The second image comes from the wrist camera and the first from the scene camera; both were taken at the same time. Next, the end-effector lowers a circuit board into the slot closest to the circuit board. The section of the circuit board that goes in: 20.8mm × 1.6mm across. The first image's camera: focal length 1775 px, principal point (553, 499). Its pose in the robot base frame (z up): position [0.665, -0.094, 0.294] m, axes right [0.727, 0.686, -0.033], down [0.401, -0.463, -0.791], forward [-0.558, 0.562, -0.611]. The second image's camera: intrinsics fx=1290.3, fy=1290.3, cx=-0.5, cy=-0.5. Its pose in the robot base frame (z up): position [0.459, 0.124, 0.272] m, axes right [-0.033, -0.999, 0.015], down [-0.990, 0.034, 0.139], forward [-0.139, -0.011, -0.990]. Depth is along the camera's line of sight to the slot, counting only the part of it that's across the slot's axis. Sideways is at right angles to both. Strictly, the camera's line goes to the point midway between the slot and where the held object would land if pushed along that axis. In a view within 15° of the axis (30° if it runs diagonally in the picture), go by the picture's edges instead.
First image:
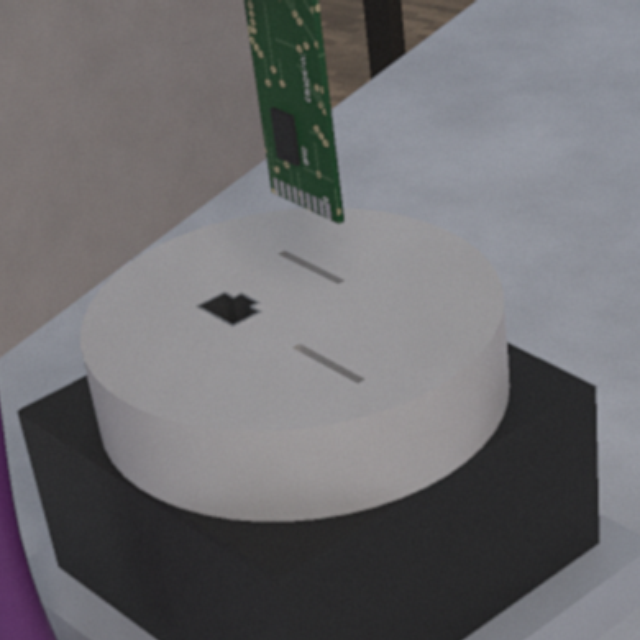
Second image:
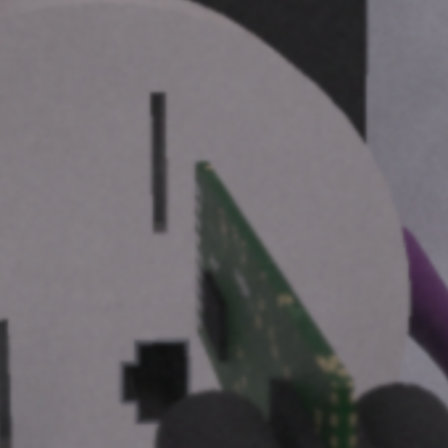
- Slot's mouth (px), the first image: (328, 363)
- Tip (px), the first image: (307, 207)
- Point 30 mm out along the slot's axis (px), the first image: (311, 239)
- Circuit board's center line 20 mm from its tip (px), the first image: (295, 115)
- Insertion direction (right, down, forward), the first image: [0.03, 0.79, 0.61]
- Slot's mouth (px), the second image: (159, 163)
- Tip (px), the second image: (202, 246)
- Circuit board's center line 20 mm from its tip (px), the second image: (234, 309)
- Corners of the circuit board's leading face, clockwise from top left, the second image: (194, 161), (208, 160), (209, 329), (196, 329)
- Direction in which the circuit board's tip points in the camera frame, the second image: [-0.01, -0.14, 0.99]
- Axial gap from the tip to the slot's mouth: 37 mm
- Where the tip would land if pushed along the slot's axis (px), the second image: (159, 163)
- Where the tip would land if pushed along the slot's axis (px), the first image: (328, 363)

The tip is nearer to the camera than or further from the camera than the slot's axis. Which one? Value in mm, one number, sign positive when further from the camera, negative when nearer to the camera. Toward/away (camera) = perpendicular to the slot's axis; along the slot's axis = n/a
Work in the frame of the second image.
0

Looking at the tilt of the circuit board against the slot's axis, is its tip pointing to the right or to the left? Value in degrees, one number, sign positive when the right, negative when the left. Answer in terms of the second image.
0.1
